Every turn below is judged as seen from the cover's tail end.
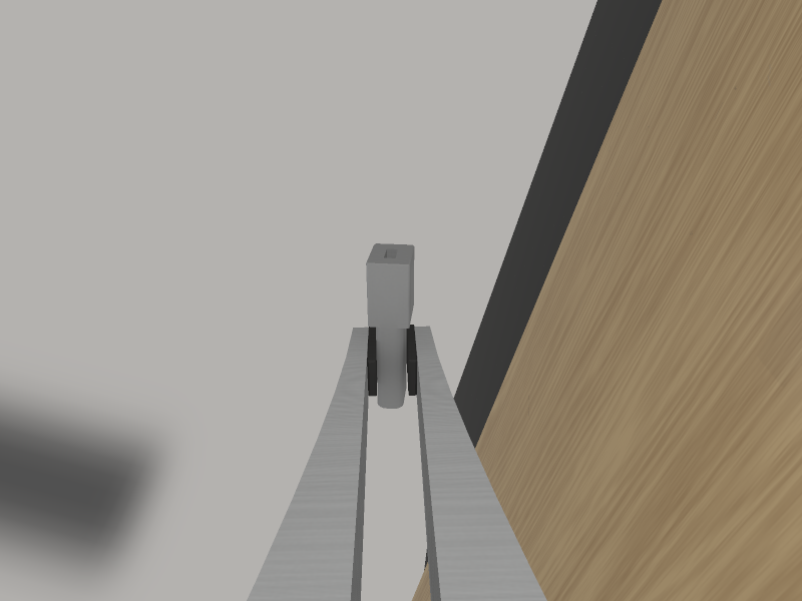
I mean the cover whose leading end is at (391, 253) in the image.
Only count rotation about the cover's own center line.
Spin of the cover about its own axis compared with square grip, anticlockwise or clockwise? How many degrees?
anticlockwise, 7°
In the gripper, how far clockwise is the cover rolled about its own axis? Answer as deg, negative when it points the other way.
-7
